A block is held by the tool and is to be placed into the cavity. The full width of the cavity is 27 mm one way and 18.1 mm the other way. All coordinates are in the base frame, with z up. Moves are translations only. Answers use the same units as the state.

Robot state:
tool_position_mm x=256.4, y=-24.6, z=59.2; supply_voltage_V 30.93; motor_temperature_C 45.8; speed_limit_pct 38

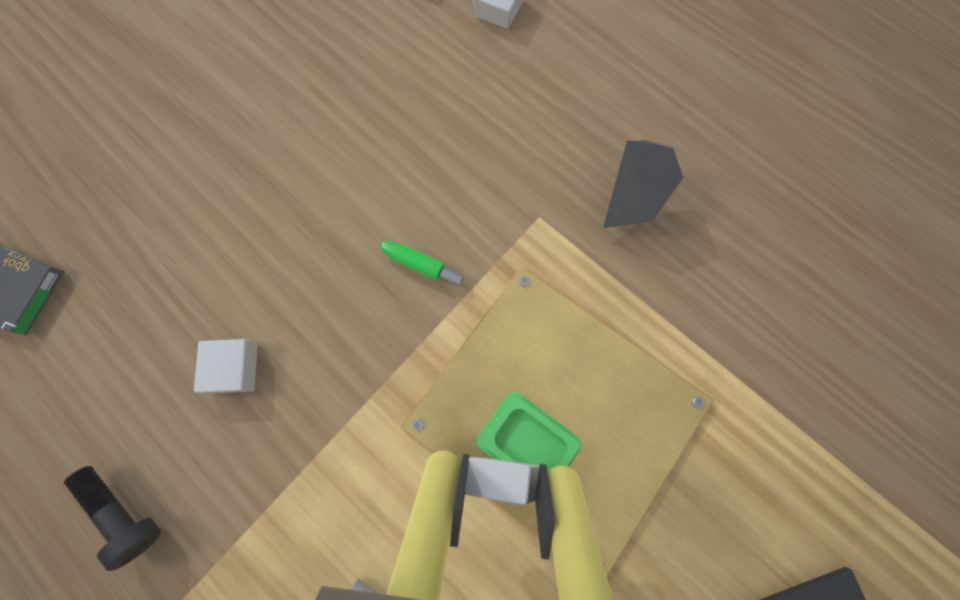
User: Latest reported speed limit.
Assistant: 38%
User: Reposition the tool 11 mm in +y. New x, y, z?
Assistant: x=256.4, y=-13.6, z=59.2
